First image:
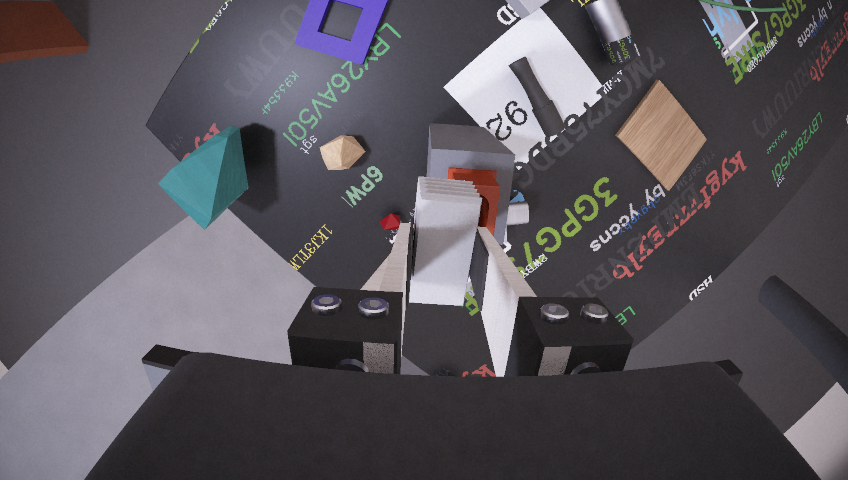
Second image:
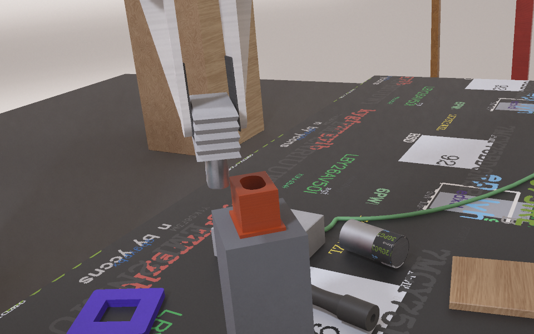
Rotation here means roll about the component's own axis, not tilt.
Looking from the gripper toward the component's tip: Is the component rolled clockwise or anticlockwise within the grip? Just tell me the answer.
Clockwise
